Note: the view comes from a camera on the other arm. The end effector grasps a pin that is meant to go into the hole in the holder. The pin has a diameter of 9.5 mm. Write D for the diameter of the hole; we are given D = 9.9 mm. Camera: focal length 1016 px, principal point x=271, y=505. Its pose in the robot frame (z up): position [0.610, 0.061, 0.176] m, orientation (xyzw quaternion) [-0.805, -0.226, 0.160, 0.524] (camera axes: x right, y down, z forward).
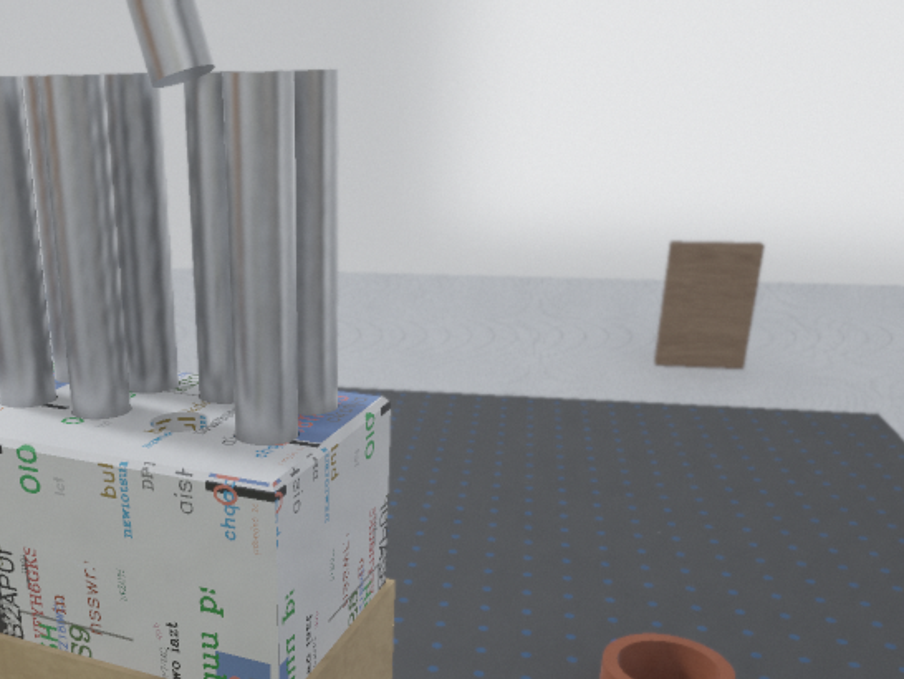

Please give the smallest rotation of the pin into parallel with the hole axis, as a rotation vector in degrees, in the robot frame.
[-1, 18, 0]
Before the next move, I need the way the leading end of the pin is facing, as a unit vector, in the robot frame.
[0.31, 0.01, -0.95]
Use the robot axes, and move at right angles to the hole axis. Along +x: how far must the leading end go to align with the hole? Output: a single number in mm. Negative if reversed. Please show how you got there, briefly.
Move right ≈ -3.2 mm, along [0.80, 0.61, 0.00]
Move farther from the camera ≈ -4.3 mm, along [-0.61, 0.80, 0.00]
x: -3.2 × 0.8 + -4.3 × -0.61 = 0.1 mm
Answer: 0.1
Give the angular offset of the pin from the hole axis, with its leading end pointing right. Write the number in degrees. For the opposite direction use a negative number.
15
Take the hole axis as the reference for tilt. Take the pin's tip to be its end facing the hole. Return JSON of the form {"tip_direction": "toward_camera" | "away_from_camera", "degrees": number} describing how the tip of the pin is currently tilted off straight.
{"tip_direction": "toward_camera", "degrees": 11}
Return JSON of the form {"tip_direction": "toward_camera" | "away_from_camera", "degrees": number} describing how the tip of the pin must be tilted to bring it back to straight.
{"tip_direction": "away_from_camera", "degrees": 11}
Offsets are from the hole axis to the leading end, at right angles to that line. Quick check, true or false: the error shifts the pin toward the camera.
False
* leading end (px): x=183, y=76
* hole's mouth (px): x=180, y=421
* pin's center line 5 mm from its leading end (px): x=172, y=40
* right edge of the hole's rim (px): x=212, y=420
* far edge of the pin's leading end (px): x=185, y=82
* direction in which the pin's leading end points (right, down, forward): [0.29, 0.93, 0.24]
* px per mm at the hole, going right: 6.3
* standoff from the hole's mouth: 50.3 mm
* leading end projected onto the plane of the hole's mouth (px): x=200, y=412
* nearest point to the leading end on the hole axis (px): x=160, y=77
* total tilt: 18 degrees
